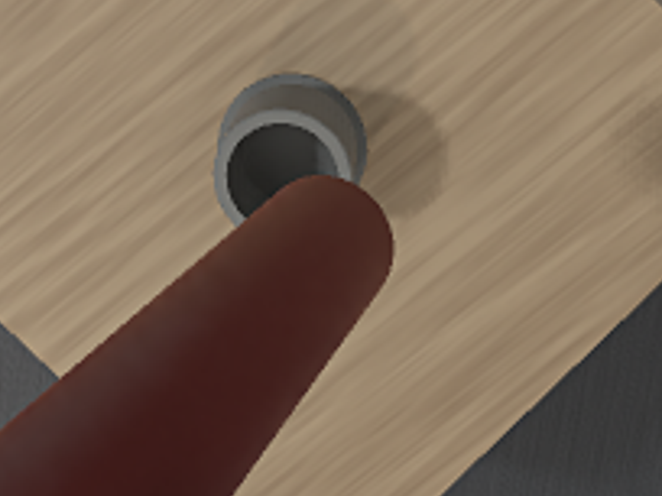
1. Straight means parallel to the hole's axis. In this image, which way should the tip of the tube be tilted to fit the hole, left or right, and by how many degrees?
Left, 10.6 degrees

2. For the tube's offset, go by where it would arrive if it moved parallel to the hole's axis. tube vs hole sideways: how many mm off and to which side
10.1 mm, right

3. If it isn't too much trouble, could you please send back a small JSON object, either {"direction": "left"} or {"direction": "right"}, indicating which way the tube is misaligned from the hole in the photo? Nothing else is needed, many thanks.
{"direction": "right"}

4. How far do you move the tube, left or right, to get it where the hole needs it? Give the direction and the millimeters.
10.1 mm left

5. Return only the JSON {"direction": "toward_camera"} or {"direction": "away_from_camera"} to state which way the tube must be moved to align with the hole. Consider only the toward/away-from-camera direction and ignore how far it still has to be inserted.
{"direction": "away_from_camera"}
